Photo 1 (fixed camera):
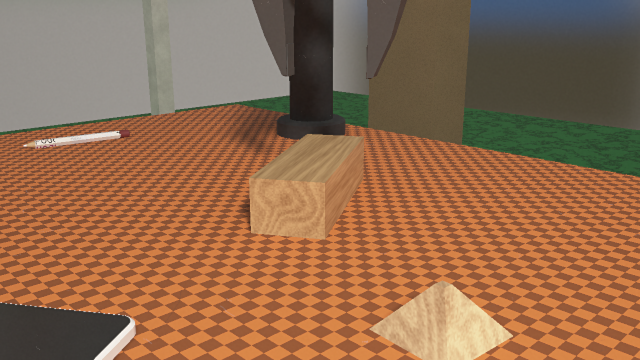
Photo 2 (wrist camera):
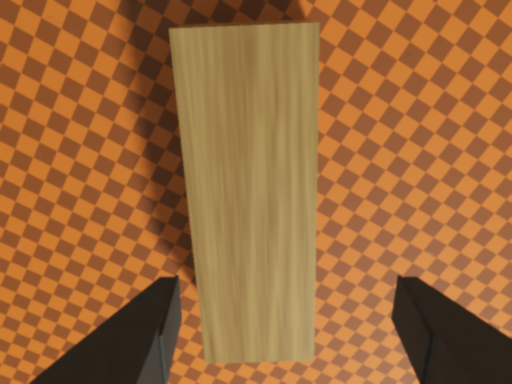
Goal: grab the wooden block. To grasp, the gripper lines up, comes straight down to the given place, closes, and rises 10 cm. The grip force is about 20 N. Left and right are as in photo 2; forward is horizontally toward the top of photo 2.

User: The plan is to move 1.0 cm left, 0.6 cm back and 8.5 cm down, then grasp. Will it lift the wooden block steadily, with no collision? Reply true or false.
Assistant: true

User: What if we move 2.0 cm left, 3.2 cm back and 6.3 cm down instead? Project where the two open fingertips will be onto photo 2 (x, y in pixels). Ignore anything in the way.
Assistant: (162, 270) and (300, 270)

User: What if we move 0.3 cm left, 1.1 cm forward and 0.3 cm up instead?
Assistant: (166, 271) and (391, 271)

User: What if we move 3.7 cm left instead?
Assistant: (55, 297) and (268, 297)

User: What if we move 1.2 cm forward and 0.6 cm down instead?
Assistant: (181, 253) and (392, 253)

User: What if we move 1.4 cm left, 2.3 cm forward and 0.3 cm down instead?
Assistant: (126, 223) and (350, 223)

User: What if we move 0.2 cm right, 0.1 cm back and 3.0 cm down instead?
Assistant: (199, 248) and (374, 248)

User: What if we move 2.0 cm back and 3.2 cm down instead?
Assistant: (197, 288) and (362, 288)

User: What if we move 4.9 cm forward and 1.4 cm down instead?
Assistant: (176, 121) and (400, 122)
